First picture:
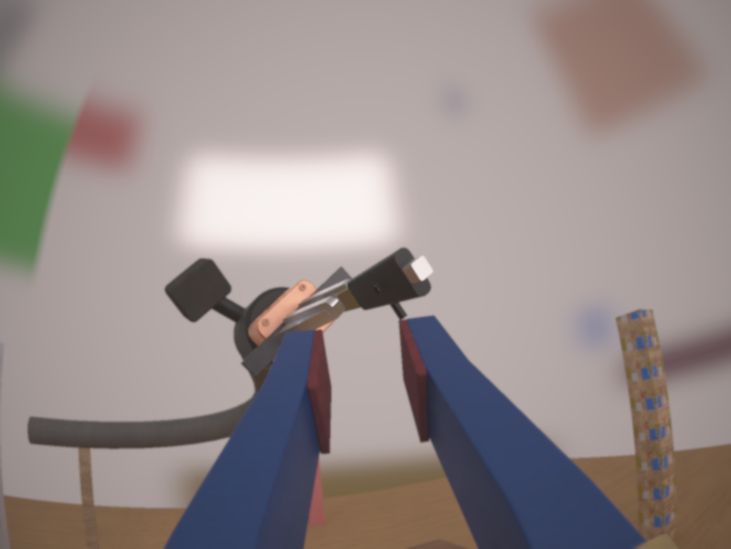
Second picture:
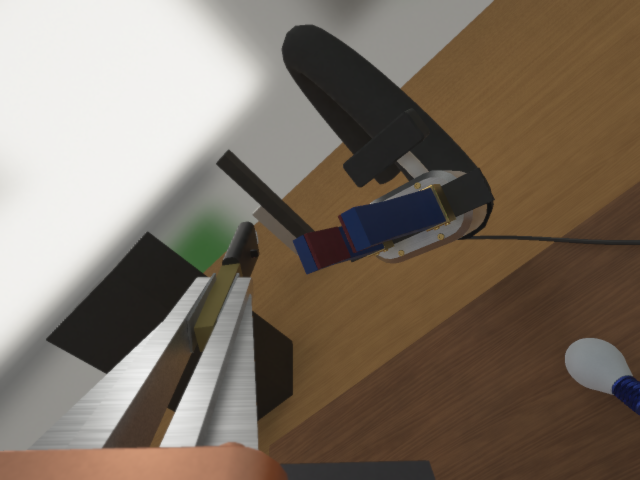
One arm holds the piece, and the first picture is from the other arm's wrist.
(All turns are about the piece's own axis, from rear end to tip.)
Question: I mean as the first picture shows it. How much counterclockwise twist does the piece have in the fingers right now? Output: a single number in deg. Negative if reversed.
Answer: -8
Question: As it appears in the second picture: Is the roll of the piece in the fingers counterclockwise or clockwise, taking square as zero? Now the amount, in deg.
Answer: 8° counterclockwise
